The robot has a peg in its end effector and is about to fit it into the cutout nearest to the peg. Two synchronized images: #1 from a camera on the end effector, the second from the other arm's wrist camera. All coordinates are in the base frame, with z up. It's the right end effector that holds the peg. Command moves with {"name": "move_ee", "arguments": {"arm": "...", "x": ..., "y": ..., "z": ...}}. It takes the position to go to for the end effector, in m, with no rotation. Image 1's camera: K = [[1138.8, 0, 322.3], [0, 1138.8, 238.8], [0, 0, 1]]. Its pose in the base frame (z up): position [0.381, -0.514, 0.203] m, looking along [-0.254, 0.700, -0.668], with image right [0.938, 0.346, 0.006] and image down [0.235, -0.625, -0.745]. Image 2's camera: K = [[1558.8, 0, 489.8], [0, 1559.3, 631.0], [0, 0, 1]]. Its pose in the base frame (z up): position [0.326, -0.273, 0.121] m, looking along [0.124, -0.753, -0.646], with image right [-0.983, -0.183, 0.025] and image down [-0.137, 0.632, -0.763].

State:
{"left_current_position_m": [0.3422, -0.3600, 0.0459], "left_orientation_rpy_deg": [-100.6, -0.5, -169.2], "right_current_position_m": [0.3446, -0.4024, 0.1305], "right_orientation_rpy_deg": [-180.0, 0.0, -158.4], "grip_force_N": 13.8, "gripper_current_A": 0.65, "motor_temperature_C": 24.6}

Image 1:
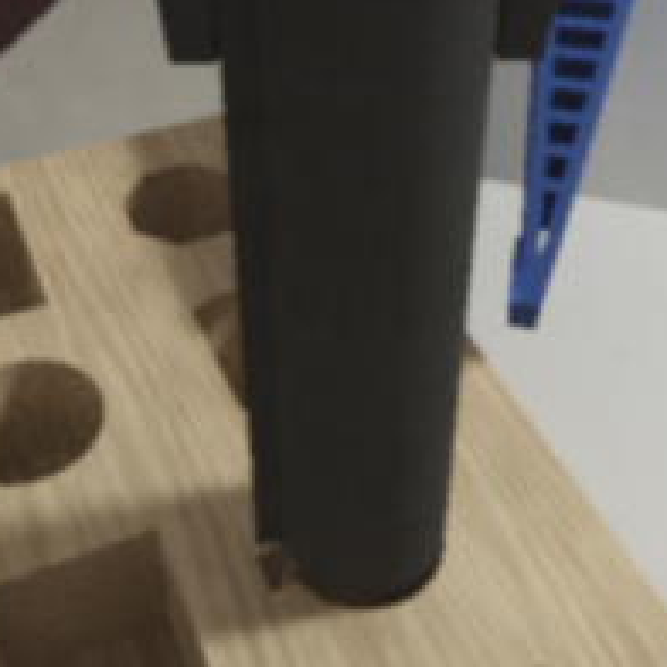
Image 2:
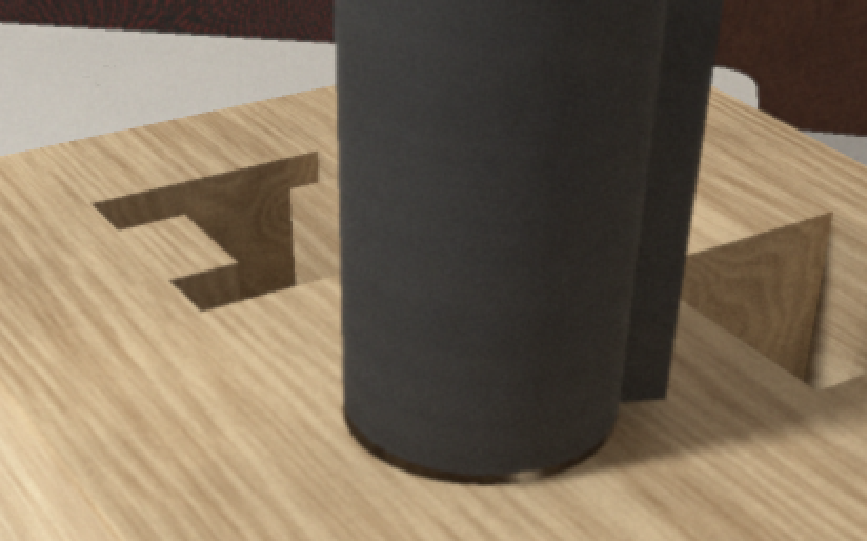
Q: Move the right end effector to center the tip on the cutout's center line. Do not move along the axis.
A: {"name": "move_ee", "arguments": {"arm": "right", "x": 0.3448, "y": -0.4034, "z": 0.1305}}
